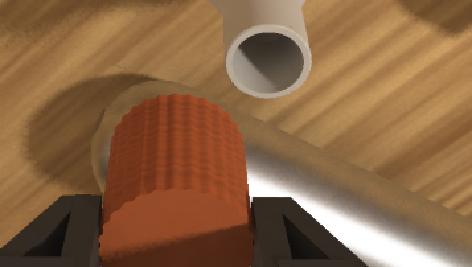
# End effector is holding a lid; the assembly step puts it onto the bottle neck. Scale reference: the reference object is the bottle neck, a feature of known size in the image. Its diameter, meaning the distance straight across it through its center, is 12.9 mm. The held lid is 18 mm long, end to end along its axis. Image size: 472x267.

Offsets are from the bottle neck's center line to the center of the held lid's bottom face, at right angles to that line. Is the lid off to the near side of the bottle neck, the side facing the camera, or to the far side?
far

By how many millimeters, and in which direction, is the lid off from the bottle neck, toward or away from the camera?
4.3 mm away from the camera

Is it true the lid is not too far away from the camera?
No

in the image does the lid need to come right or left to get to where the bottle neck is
right

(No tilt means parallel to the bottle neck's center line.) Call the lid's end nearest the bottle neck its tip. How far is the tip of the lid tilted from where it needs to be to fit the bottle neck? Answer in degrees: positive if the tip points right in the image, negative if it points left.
-2°
